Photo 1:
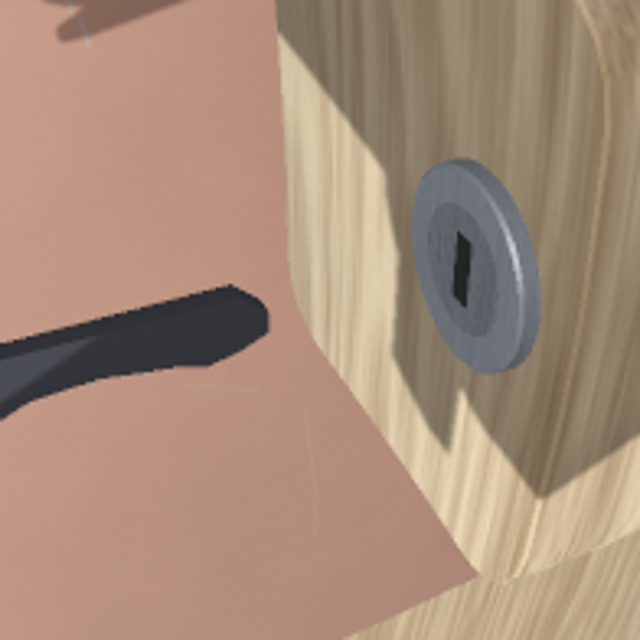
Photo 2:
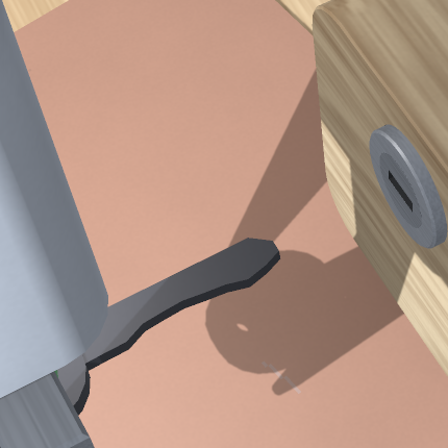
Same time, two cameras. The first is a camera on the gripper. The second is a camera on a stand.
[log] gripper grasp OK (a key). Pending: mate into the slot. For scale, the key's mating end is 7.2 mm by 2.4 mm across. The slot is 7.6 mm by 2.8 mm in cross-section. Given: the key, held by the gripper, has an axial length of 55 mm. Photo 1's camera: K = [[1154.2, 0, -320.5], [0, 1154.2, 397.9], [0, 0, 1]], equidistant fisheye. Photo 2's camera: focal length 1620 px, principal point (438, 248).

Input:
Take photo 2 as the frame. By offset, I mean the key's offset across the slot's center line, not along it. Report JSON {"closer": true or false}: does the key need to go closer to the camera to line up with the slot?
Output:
{"closer": true}
